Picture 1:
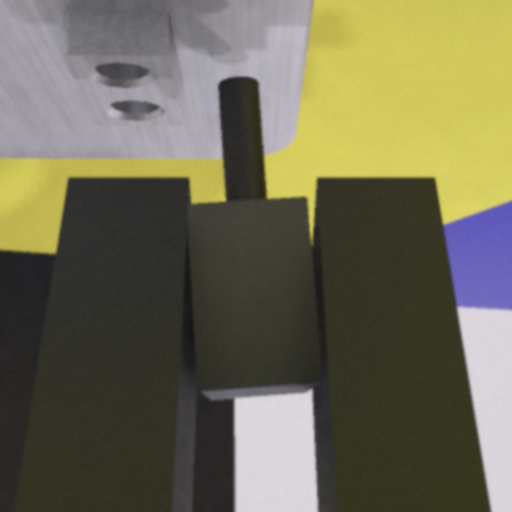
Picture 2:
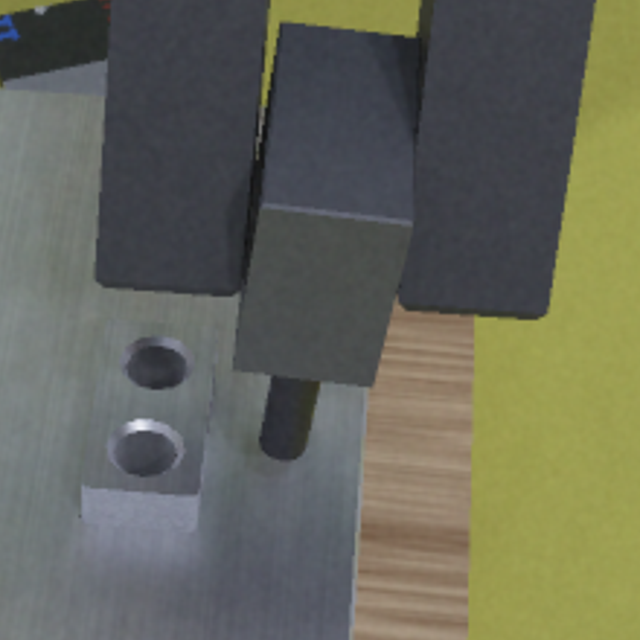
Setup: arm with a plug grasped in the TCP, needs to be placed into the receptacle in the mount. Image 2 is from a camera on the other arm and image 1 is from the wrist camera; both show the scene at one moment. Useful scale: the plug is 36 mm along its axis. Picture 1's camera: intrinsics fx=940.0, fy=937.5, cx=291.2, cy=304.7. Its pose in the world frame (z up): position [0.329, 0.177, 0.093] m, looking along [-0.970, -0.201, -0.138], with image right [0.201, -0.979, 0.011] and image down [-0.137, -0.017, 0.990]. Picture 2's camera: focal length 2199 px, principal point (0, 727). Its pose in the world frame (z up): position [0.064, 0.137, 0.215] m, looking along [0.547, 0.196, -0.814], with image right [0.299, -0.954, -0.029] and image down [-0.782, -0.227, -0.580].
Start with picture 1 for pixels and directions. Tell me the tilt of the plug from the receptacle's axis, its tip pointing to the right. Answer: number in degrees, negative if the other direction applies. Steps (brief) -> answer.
Tip at (239, 101)
30 mm back along its center line: (256, 344)
If it were straight, that would be at (239, 345)
The difference has a component of 16.4 px to the right
At about 8.46 px/mm, that's 16.4 / 8.46 = 1.9 mm
Its rear end leans asin(1.9 / 30) = 4° that way, so its tip points to the left
Answer: -4
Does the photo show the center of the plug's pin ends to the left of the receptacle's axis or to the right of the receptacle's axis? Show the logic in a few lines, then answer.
Tip at (239, 101), receptacle at (128, 94)
Gap along the axis ≈ 1.3 mm
Pushed straight in, it lands at (239, 91)
Its miss has a component of 110.2 px to the right
Scale that way ≈ 8.2 px/mm
Offset = 110.2 / 8.2 = 13.4 mm
Answer: right
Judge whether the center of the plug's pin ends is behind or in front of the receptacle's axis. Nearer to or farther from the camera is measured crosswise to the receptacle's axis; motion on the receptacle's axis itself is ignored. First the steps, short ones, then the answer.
Picture 1: tip at (239, 101), receptacle at (128, 94)
Picture 2: tip at (286, 399), receptacle at (151, 404)
Let g be the gap along the axis, d the offset away from picture 1's camera, and s the offset to the right in picture 1
s ≈ 13.4 mm
In picture 1 it looks 0.2 mm out along the axis: 0.94 g + 0.35 d - 0.02 s = 0.2
In picture 2 it looks 0.9 mm out along the axis: 0.69 g - 0.71 d - 0.11 s = 0.9
Solving: g = 1.3 mm, d = -2.1 mm
Answer: in front
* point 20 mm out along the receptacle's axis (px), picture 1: (126, 253)
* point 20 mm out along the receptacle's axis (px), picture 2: (157, 256)
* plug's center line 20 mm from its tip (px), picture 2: (317, 250)
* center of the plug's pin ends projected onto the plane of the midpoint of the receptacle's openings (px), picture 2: (285, 408)
